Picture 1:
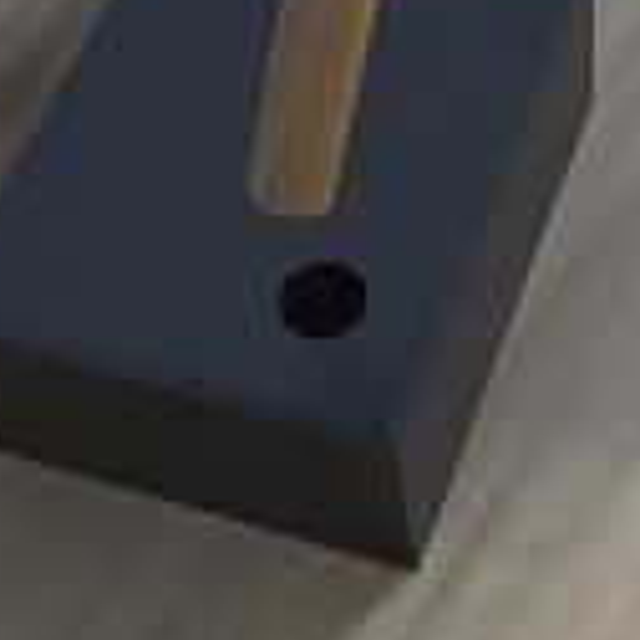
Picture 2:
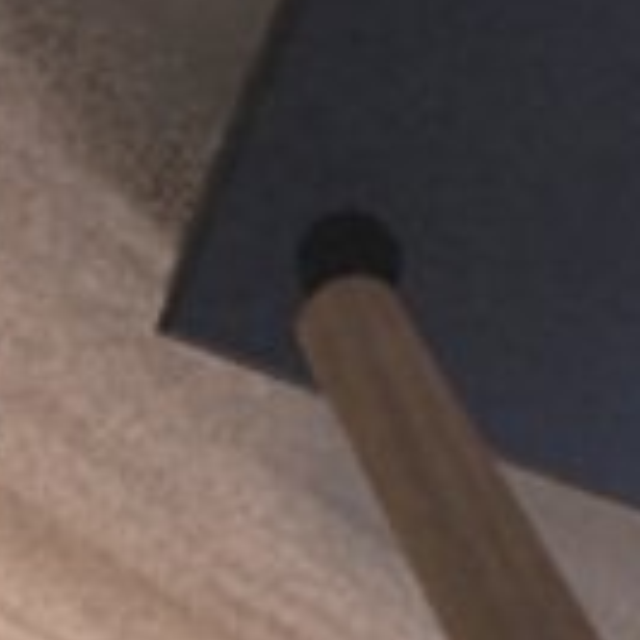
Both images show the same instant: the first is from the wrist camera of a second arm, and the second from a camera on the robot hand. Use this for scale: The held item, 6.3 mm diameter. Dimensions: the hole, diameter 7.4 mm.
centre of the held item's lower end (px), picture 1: (290, 189)
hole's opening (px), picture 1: (322, 300)
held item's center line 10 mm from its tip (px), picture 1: (312, 81)
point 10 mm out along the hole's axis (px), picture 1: (308, 230)
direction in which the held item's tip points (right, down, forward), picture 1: [-0.22, 0.76, 0.61]
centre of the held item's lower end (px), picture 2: (349, 322)
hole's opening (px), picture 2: (349, 262)
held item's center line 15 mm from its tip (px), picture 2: (431, 474)
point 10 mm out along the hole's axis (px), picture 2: (354, 303)
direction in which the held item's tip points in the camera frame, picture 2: [-0.30, -0.45, 0.84]
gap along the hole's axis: 16 mm
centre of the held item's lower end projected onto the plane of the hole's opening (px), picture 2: (341, 253)
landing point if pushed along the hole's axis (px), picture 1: (314, 306)
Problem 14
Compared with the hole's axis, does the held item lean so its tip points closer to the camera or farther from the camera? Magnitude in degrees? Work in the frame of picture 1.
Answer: 13 degrees closer
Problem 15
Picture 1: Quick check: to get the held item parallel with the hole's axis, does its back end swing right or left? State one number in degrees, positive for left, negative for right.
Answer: 18
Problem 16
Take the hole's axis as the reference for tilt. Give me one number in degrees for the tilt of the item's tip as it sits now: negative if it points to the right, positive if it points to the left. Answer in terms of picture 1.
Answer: +18°
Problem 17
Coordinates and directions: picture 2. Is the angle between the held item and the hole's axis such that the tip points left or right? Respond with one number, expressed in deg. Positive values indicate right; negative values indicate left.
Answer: -14
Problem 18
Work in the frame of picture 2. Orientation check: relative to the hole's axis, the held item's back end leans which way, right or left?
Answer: right
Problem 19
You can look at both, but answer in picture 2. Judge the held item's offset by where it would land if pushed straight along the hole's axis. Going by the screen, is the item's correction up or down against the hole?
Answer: The correction is down on the screen.
